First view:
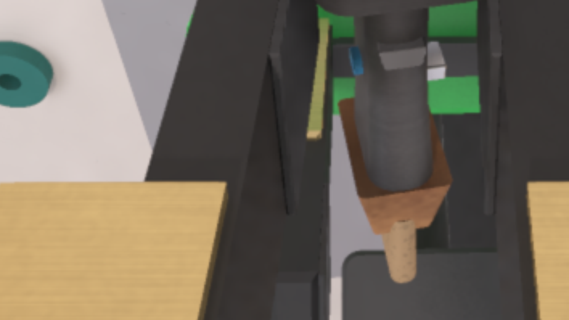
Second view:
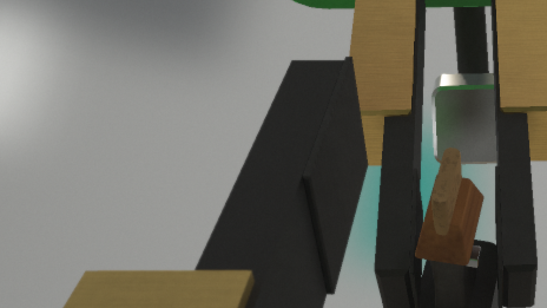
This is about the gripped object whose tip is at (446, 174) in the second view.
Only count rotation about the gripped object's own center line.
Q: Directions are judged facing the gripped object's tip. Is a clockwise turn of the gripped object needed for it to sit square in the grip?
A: No
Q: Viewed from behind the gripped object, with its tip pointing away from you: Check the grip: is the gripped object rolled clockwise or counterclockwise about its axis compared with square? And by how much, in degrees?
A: Counterclockwise, 12 deg
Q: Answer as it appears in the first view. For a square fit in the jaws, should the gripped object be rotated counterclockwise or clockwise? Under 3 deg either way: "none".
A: Clockwise
